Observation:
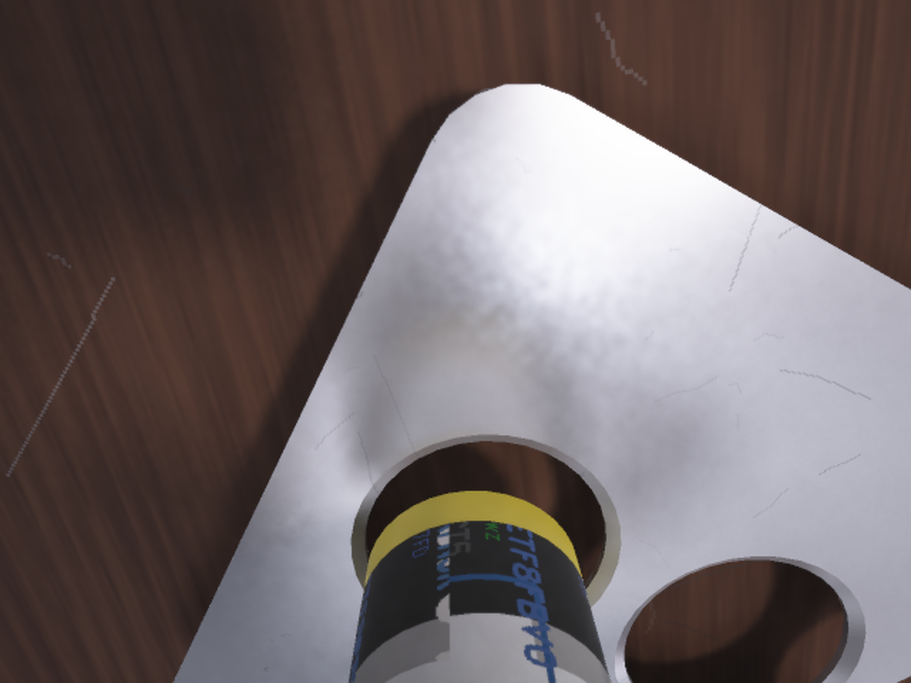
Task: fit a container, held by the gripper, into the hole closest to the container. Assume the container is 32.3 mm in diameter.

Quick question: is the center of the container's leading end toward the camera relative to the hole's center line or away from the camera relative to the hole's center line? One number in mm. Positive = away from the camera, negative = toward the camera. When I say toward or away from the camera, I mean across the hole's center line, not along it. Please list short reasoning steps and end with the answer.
Leading end at (472, 568), hole at (486, 551)
Gap along the axis ≈ 2.2 mm
Pushed straight in, it lands at (471, 558)
Its miss has a component of 6.9 px away from the camera
Scale that way ≈ 4.99 px/mm
Offset = 6.9 / 4.99 = 1.4 mm
Answer: 1.4
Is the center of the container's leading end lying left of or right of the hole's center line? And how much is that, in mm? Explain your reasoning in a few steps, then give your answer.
Leading end at (472, 568), hole at (486, 551)
Gap along the axis ≈ 2.2 mm
Pushed straight in, it lands at (471, 558)
Its miss has a component of 14.7 px left
Scale that way ≈ 6.3 px/mm
Offset = 14.7 / 6.3 = 2.3 mm
Answer: 2.3 mm left
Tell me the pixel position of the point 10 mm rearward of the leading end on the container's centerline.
(474, 620)
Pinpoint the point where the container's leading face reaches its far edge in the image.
(476, 635)
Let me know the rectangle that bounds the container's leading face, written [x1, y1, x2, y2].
[381, 494, 561, 635]
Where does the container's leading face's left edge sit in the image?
(382, 574)
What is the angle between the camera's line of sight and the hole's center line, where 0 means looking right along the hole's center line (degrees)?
41
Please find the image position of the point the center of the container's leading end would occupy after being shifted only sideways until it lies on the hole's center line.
(486, 561)
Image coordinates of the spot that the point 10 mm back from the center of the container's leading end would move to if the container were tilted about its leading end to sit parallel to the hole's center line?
(474, 620)
